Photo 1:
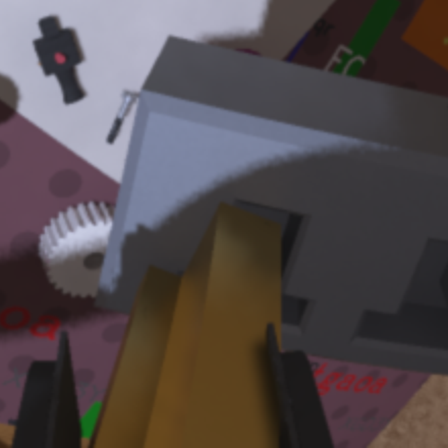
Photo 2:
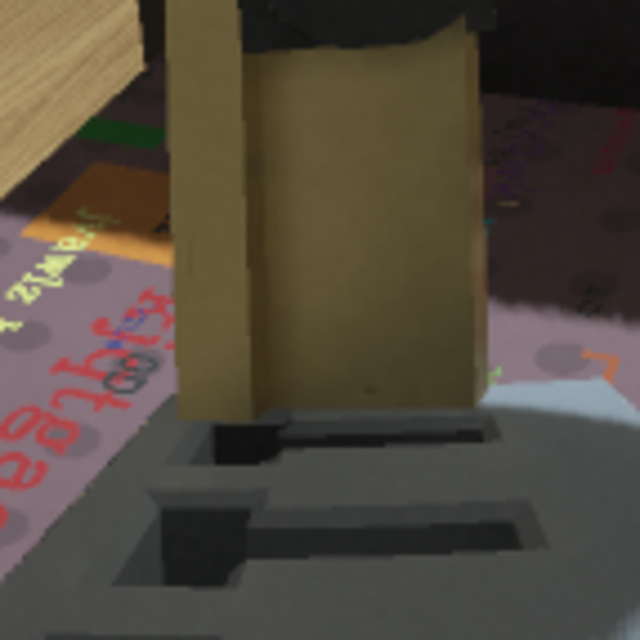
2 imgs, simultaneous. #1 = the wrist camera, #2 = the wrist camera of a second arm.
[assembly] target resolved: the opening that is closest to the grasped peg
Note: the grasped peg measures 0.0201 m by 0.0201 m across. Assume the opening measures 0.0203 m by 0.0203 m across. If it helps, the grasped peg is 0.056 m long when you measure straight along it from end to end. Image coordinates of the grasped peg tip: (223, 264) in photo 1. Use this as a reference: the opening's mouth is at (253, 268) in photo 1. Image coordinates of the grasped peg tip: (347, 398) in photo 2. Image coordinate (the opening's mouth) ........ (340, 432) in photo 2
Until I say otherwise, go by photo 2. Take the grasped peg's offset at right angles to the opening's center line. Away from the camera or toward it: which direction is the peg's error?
Away from the camera.
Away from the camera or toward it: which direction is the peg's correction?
Toward the camera.
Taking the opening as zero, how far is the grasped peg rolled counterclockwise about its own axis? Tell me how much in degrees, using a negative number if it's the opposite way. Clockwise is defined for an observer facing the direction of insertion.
-9
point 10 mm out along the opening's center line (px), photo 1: (251, 306)
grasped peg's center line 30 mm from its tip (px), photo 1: (204, 403)
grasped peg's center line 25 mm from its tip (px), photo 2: (336, 63)
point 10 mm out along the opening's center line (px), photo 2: (335, 294)
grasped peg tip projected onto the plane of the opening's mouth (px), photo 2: (348, 421)
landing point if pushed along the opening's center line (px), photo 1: (224, 258)
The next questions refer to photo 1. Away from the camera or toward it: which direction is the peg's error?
Toward the camera.
